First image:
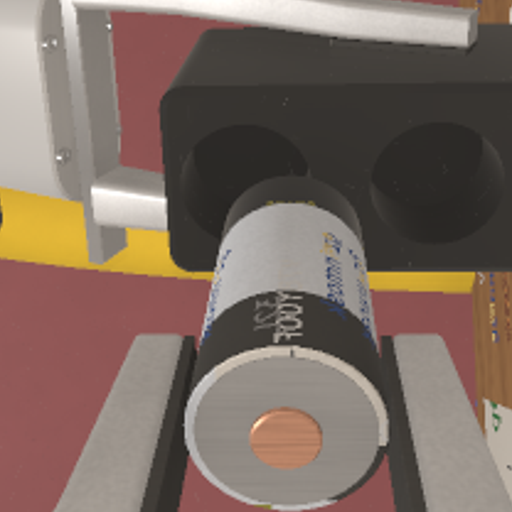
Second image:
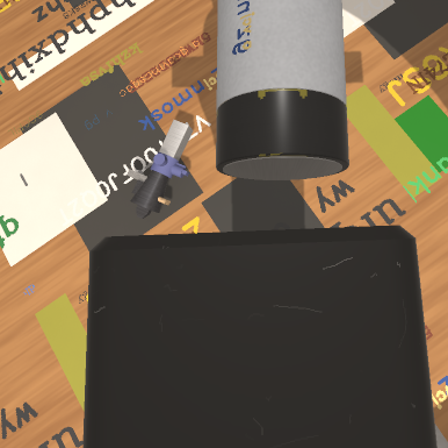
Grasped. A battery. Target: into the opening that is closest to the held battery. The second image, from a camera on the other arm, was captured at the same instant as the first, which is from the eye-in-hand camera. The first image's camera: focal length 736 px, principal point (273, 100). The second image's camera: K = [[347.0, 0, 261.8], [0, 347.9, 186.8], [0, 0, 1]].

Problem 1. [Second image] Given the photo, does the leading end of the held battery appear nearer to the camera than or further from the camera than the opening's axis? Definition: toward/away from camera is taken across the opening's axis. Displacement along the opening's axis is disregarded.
further

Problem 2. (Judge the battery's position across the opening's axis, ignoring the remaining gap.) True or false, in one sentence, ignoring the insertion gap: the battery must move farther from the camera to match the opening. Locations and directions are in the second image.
False, it must not move farther from the camera.

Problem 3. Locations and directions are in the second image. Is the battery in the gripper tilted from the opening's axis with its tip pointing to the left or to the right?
left

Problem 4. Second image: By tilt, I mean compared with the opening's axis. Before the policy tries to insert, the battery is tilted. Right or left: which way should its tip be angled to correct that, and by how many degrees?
Right, 2 degrees
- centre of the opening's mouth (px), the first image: (246, 186)
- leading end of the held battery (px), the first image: (292, 236)
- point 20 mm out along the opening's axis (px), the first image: (238, 231)
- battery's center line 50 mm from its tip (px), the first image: (286, 434)
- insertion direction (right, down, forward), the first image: [0.03, -0.29, 0.96]
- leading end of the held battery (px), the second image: (281, 170)
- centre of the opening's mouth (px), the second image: (256, 233)
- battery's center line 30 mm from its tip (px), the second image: (279, 30)
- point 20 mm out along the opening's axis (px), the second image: (252, 117)
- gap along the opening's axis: 12.2 mm
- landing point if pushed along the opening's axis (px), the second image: (284, 232)
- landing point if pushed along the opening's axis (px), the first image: (292, 208)

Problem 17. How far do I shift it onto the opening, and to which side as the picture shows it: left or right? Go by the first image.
9.9 mm to the left
